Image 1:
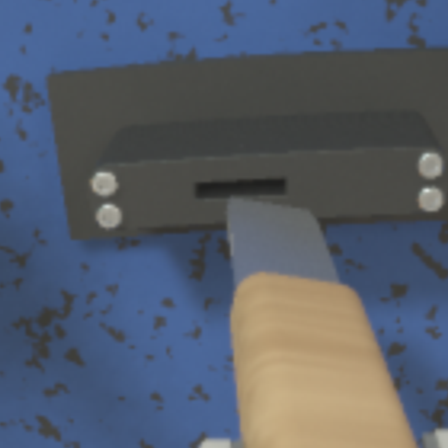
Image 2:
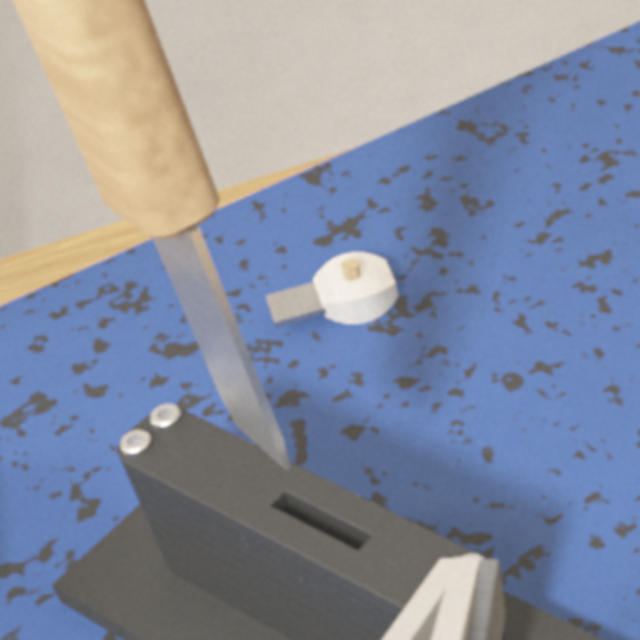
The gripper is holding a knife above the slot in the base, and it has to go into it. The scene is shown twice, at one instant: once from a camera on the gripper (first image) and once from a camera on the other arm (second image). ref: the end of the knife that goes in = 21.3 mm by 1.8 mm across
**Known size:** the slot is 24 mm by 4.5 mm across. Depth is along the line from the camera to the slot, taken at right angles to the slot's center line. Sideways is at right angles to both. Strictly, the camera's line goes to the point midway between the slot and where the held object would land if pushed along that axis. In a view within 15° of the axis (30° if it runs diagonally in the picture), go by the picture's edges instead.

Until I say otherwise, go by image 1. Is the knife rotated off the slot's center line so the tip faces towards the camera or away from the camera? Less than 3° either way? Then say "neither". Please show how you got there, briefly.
Tip at [269, 205]
50 mm back along its center line: [290, 293]
If it were straight, that would be at [265, 295]
The difference has a component of 3.5 px towards the camera
At about 4.75 px/mm, that's 3.5 / 4.75 = 0.7 mm
Its tail end leans asin(0.7 / 50) = 1° that way, so its tip points away from the camera
Answer: neither
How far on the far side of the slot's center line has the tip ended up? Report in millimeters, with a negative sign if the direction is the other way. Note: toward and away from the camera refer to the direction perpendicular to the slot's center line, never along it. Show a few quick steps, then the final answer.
Image 1: tip at [269, 205], slot at [240, 189]
Image 2: tip at [263, 446], slot at [320, 519]
Let g be the gap along the axis, d the offset away from image 1's camera, and s the offset to the right in image 1
s ≈ 7.4 mm
In image 1 it looks 2.9 mm out along the axis: 0.33 g + 0.94 d - 0.04 s = 2.9
In image 2 it looks 17.1 mm out along the axis: 0.67 g + 0.36 d + 0.65 s = 17.1
Solving: g = 20.4 mm, d = -3.7 mm
Answer: -3.7
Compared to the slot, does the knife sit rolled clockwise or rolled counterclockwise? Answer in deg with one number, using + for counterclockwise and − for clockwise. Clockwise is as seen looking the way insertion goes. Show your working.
Across its tip, its midline runs from [229, 198] to [307, 211]
Matched to the slot, that would run from [229, 208] to [308, 201]
So it's rolled about 15° clockwise
Answer: -15
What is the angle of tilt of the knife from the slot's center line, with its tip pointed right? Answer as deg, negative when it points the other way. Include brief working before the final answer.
Tip at [269, 205]
50 mm back along its center line: [290, 293]
If it were straight, that would be at [265, 295]
The difference has a component of 25.1 px right
At about 5.26 px/mm, that's 25.1 / 5.26 = 4.8 mm
Its tail end leans asin(4.8 / 50) = 6° that way, so its tip points left
Answer: -6
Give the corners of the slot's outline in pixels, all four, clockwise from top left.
[194, 183], [286, 178], [287, 194], [196, 200]
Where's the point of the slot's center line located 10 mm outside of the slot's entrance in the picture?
[239, 202]
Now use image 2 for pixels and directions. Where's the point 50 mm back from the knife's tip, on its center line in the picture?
[178, 242]
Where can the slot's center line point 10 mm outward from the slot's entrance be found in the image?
[310, 487]
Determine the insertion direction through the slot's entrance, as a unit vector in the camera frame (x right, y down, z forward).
[0.06, 0.70, 0.71]
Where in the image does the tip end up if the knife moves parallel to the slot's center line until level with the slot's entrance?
[284, 512]
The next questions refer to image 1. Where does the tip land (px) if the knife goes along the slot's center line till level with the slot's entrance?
[270, 179]
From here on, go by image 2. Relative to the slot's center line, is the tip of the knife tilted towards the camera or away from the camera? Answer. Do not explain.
Towards
